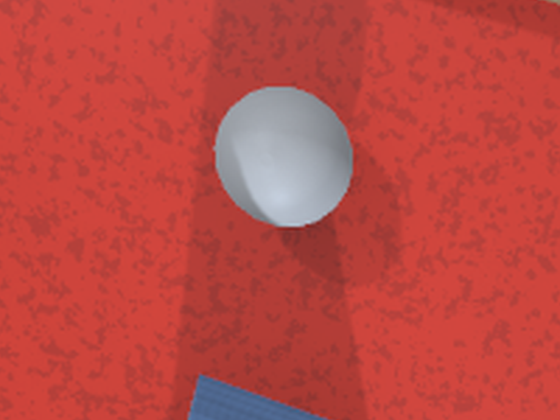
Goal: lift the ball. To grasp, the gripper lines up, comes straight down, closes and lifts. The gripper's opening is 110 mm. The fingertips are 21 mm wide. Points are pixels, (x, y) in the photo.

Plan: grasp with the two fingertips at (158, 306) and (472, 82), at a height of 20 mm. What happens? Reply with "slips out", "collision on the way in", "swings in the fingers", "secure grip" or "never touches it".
secure grip
